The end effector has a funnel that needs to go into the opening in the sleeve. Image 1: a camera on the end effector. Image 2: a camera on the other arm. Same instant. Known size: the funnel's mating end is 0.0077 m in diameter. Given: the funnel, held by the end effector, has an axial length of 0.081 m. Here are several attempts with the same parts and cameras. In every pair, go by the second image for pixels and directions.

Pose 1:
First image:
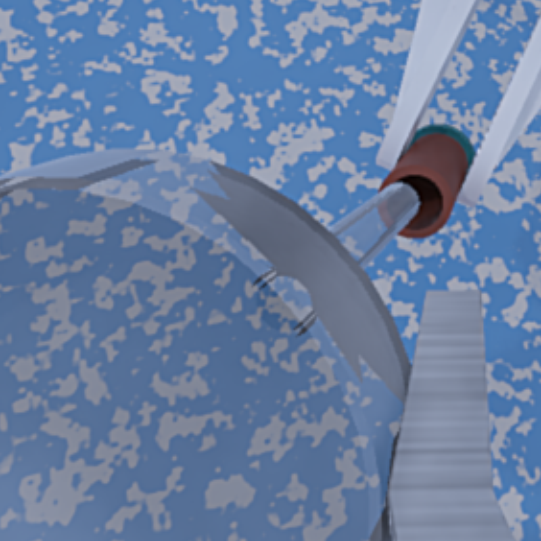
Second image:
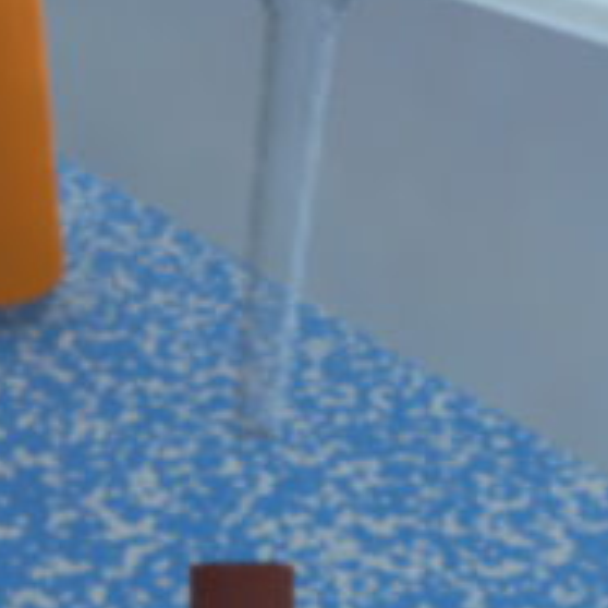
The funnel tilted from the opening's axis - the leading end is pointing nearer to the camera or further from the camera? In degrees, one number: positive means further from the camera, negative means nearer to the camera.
-3
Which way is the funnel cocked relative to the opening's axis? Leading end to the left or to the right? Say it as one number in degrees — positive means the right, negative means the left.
-6
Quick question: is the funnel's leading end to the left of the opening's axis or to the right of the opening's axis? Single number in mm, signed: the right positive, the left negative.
1.8
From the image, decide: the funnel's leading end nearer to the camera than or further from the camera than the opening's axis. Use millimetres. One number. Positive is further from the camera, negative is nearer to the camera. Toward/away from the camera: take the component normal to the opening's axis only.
-3.4

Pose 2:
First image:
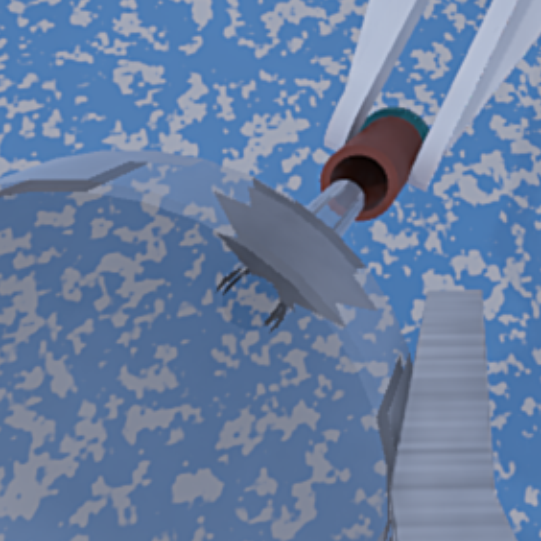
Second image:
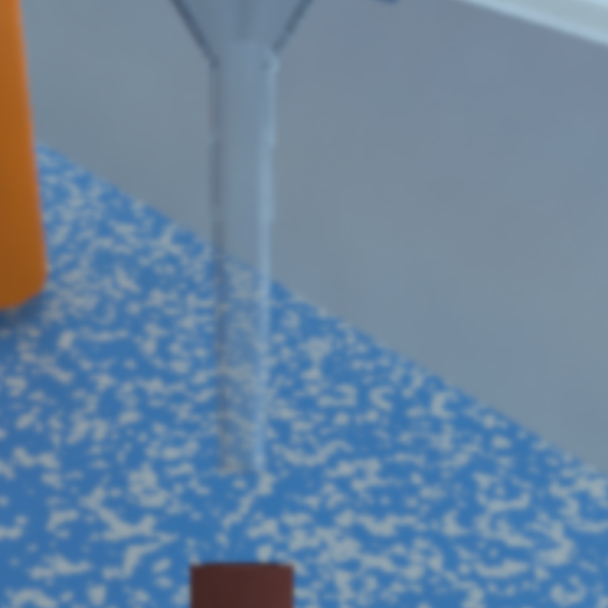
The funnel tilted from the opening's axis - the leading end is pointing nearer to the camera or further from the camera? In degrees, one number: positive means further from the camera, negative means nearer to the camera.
0
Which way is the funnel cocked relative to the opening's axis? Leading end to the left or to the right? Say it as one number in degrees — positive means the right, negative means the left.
0
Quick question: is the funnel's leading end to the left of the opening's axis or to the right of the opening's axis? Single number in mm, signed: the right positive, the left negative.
0.0
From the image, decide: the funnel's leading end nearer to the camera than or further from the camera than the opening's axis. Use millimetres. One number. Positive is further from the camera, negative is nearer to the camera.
0.0

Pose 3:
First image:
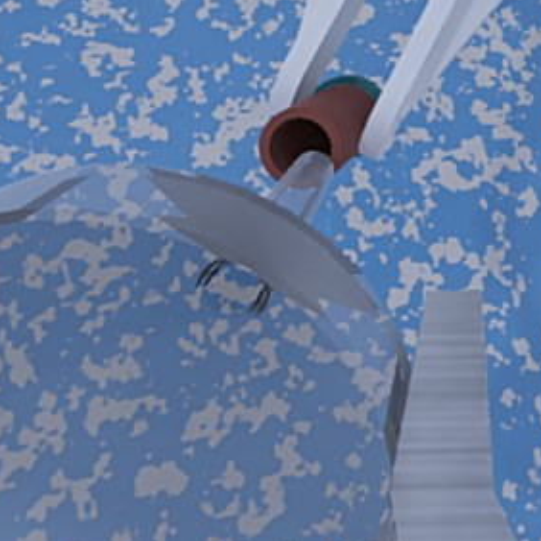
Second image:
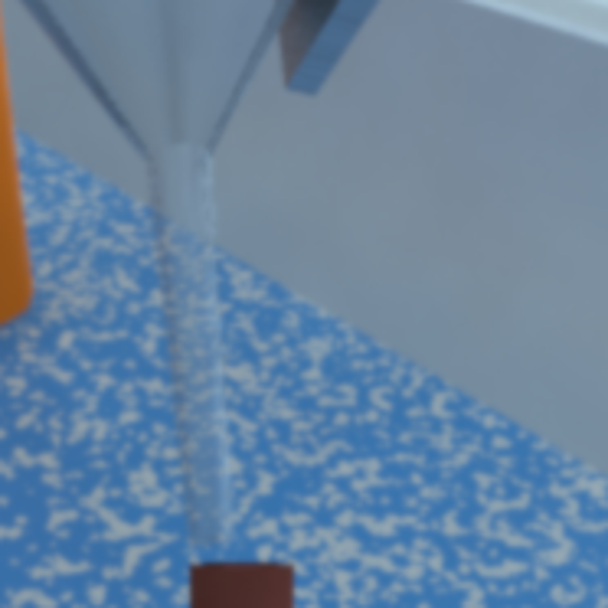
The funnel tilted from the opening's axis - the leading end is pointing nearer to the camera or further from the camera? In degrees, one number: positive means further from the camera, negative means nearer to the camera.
-3
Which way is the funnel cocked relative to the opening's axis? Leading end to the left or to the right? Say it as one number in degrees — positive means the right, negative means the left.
5
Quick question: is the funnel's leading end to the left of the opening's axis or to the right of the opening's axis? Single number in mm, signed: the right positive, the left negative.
-3.7
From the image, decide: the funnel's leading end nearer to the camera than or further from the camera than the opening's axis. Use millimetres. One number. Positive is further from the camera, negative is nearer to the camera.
1.6
